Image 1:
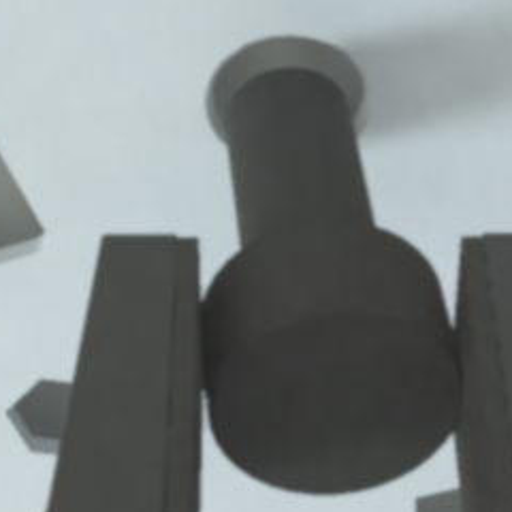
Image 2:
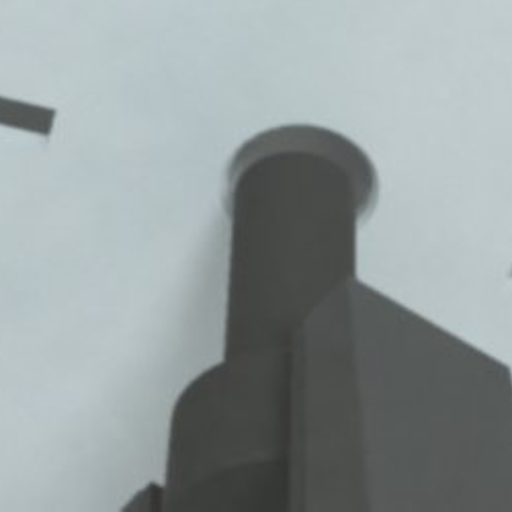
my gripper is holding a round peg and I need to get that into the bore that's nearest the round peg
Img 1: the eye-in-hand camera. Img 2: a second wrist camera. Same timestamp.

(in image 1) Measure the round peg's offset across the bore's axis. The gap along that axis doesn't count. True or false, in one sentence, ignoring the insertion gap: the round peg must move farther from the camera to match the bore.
False, it must not move farther from the camera.
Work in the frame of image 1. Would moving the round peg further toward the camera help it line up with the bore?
Yes
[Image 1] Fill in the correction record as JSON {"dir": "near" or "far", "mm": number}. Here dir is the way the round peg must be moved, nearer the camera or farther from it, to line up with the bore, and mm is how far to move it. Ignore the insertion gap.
{"dir": "near", "mm": 0.7}
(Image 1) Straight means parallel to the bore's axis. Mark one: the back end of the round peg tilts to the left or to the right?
right
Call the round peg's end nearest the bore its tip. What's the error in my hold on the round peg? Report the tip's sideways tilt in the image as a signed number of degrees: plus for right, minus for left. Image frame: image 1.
-4.8°
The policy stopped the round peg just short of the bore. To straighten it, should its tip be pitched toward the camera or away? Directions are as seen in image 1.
Its tip should be pitched toward the camera.
